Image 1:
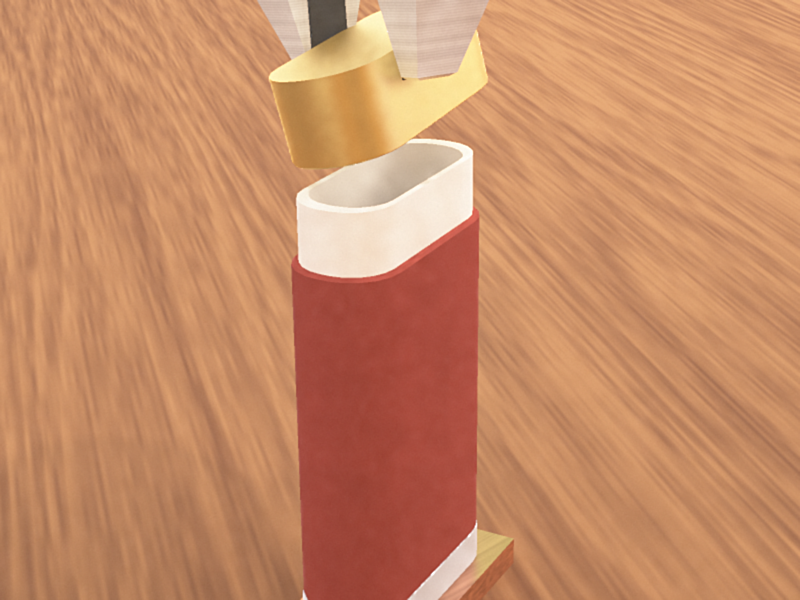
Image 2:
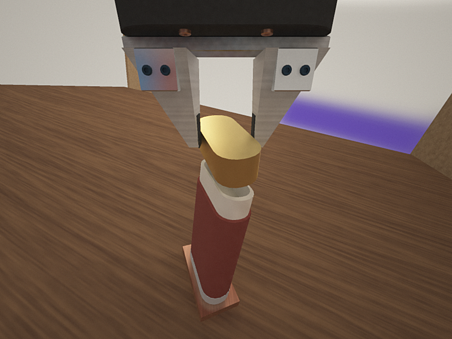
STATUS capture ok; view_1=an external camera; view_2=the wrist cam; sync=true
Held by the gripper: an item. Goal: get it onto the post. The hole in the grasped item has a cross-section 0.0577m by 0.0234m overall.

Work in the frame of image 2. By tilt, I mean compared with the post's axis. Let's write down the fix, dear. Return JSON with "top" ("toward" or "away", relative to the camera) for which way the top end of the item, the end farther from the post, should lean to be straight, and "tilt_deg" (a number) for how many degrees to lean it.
{"top": "away", "tilt_deg": 10.5}
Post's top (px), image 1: (388, 173)
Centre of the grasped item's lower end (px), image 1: (393, 119)
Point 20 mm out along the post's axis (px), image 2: (229, 149)
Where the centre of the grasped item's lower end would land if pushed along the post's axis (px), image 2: (222, 173)
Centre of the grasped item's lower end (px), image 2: (225, 158)

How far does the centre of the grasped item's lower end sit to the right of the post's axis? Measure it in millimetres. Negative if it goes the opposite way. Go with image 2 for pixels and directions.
-1.8

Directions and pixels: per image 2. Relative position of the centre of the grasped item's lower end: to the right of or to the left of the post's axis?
Left
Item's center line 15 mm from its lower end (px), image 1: (377, 56)

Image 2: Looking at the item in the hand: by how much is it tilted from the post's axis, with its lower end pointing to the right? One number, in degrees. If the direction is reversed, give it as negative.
8.0

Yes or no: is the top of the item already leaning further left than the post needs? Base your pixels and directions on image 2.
yes
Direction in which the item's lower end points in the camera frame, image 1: [0.24, 0.90, 0.36]
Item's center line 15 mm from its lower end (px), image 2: (225, 139)

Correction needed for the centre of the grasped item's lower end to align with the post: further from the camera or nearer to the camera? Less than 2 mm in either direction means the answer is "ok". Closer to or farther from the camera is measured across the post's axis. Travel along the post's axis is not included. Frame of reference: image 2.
Nearer

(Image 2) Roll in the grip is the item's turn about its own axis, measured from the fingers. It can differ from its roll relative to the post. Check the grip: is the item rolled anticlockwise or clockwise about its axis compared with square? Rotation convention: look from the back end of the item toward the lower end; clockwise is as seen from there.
Anticlockwise
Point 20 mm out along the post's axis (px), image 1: (387, 87)
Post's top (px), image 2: (224, 175)
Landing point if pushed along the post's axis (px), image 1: (394, 169)

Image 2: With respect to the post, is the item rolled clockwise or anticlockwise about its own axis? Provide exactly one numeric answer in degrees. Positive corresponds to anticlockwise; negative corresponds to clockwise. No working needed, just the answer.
-2.2

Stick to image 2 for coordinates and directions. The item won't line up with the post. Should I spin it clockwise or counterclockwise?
Spin it 2.2° counterclockwise.

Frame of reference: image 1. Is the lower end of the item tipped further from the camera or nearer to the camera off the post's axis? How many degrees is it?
Nearer, 1.1°
